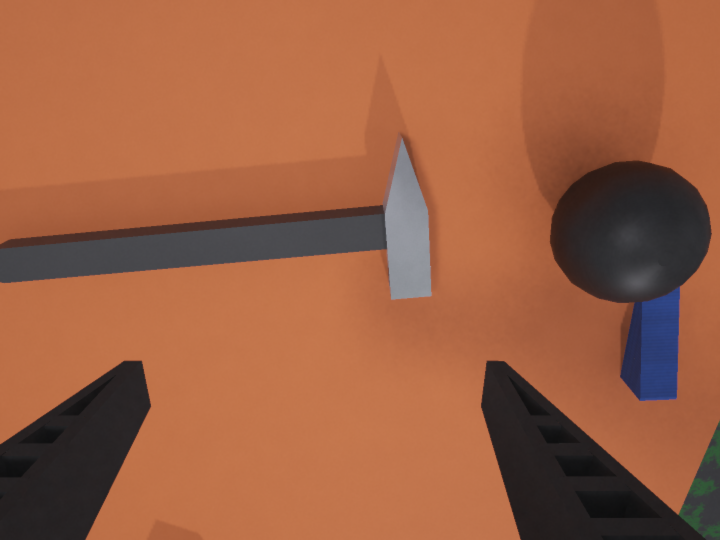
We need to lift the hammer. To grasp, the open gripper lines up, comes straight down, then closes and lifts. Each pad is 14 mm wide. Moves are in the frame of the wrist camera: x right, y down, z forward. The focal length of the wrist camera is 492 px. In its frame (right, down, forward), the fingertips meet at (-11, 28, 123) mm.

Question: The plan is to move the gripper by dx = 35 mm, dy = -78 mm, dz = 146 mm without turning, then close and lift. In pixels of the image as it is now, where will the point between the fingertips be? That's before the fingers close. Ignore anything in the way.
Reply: (402, 178)

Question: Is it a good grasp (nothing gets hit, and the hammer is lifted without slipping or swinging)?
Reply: Yes
